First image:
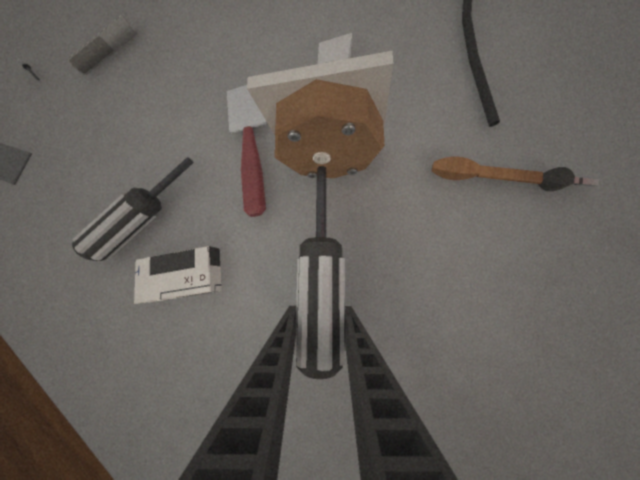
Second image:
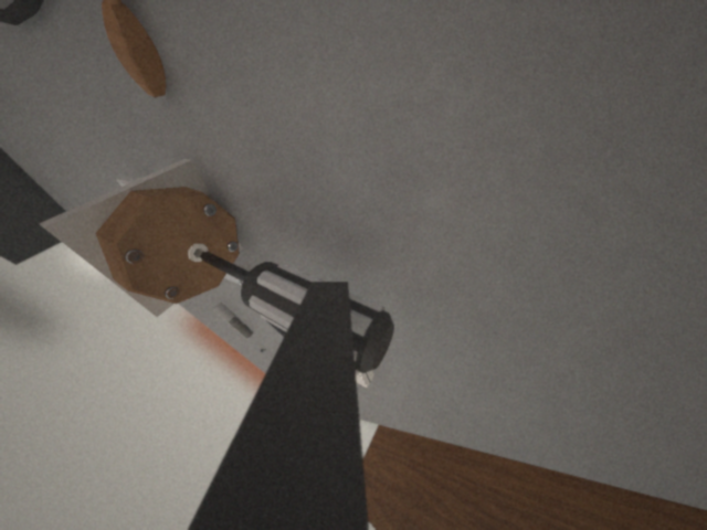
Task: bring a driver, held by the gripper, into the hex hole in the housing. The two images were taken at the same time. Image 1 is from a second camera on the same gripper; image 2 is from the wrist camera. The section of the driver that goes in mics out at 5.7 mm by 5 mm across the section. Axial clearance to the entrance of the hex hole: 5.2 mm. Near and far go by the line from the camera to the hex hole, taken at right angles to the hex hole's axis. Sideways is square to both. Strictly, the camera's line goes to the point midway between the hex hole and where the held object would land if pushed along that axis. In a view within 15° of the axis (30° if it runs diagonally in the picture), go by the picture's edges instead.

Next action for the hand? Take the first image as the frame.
It's lined up and straight, so guide it straight in.
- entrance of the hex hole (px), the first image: (321, 159)
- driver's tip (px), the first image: (321, 167)
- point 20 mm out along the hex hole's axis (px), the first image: (321, 192)
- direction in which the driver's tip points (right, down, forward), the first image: [0.01, -0.98, 0.19]
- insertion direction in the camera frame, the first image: [0.00, -0.98, 0.19]
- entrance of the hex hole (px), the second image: (199, 253)
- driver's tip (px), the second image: (204, 255)
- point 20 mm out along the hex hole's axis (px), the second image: (221, 264)
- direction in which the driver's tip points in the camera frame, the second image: [-0.85, -0.31, 0.43]
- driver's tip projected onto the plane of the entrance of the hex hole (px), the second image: (199, 253)
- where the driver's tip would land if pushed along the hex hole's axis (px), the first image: (321, 159)

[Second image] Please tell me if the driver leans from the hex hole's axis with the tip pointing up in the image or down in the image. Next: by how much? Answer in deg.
0°

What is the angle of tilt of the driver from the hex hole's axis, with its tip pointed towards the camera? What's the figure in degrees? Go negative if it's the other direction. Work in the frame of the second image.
1

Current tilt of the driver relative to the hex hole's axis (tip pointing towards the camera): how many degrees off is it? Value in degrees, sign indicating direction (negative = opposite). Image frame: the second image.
1
